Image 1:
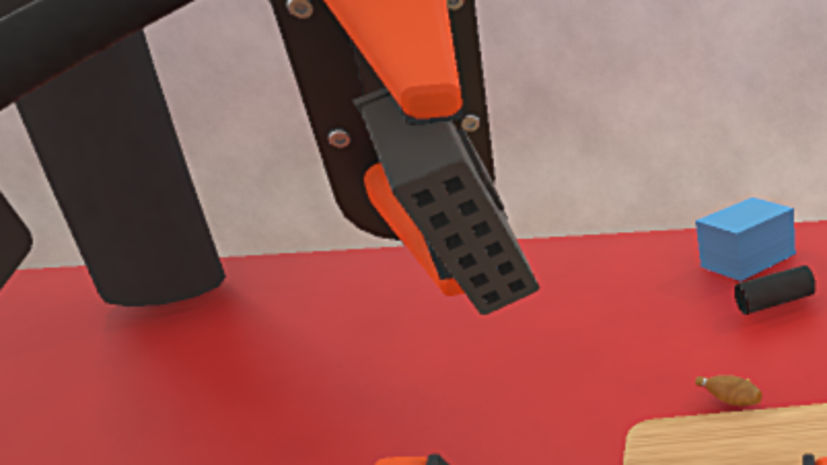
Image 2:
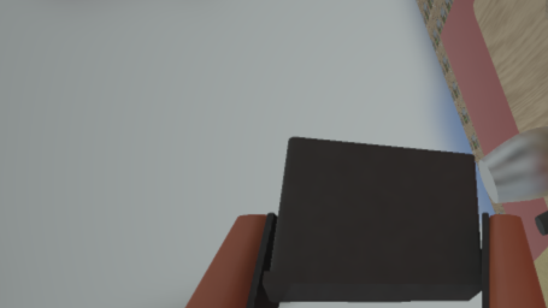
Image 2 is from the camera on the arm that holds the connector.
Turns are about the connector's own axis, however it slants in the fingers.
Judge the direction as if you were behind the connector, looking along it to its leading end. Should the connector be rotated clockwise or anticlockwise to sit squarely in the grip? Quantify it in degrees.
18 degrees anticlockwise
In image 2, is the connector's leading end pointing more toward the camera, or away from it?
Away
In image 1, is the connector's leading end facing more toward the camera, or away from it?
Toward
